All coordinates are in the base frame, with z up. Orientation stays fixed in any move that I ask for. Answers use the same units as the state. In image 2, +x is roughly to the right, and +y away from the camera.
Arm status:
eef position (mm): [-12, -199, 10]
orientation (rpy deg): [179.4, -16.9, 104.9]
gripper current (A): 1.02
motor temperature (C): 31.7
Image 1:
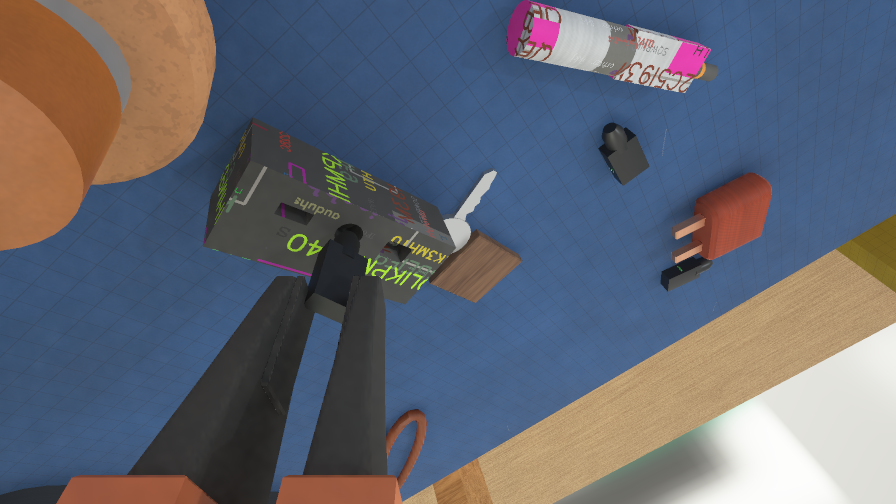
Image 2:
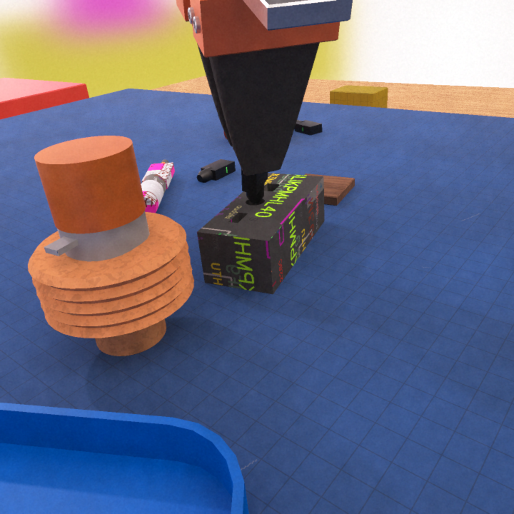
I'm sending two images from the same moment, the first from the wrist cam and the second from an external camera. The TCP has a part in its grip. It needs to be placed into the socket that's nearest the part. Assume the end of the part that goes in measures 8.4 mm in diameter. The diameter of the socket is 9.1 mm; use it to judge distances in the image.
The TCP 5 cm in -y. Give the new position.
[-12, -249, 10]

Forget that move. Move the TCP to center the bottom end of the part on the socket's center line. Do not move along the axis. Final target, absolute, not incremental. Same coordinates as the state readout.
[-12, -199, 10]
